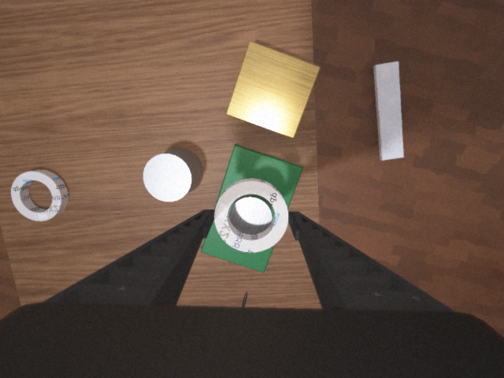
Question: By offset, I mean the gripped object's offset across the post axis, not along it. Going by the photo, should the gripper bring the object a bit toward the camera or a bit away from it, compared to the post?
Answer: A bit away from the camera, 5.7 mm.

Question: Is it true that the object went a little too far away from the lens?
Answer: No

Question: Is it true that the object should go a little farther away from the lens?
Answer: Yes
